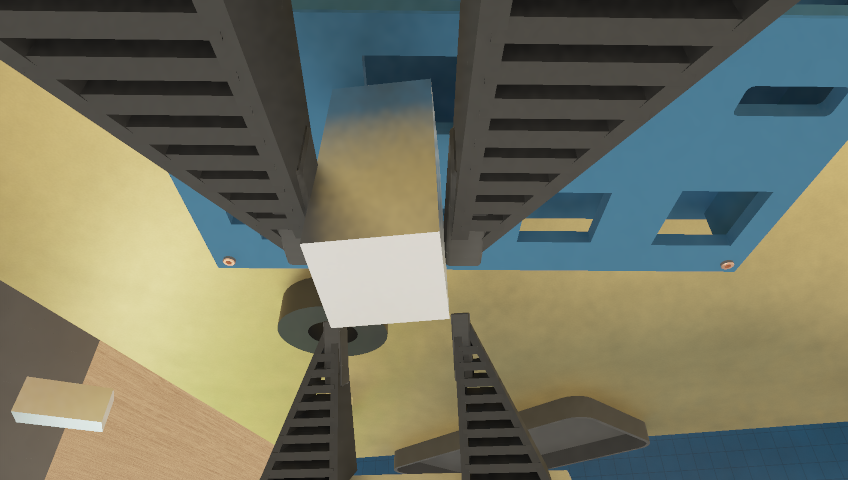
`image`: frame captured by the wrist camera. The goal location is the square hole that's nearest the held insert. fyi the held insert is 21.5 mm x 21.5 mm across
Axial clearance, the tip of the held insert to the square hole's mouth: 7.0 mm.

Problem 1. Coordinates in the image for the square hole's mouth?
[413, 97]
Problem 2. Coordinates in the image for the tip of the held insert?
[388, 126]
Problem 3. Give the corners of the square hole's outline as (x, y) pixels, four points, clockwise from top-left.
[361, 55], [465, 56], [458, 134], [369, 133]
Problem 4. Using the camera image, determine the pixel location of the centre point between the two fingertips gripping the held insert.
[385, 242]
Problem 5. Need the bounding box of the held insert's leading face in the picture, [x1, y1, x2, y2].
[332, 78, 439, 168]
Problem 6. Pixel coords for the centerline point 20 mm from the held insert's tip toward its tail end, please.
[385, 180]
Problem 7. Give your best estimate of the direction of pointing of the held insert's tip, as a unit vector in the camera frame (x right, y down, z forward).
[-0.02, -0.70, 0.72]
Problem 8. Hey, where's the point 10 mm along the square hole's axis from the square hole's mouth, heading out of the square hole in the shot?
[413, 126]
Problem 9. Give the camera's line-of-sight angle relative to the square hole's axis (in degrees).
38
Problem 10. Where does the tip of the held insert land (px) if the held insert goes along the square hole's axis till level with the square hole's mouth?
[390, 106]
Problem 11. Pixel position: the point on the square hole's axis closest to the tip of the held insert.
[413, 118]
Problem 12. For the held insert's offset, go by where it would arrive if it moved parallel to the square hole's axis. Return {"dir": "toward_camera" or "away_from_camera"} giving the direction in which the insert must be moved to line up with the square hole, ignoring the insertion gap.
{"dir": "toward_camera"}
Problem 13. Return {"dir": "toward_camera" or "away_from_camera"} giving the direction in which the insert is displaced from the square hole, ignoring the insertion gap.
{"dir": "away_from_camera"}
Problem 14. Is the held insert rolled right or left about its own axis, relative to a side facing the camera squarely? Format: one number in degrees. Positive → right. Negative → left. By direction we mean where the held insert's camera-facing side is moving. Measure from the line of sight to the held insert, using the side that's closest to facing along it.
-11
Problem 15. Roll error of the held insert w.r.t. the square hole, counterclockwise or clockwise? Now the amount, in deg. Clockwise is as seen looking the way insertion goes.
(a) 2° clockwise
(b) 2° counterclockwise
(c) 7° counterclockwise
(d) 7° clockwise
c
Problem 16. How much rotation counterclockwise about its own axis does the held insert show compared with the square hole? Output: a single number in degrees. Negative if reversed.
7
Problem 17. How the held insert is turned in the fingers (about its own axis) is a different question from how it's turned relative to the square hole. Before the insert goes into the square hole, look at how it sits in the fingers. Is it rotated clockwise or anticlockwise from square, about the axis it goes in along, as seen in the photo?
It's rotated anticlockwise from square.
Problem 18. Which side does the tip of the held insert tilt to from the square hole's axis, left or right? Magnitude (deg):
0°
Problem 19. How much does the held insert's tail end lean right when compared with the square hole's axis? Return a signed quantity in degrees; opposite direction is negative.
0
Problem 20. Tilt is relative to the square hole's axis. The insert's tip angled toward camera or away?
away
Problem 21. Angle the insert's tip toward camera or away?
toward
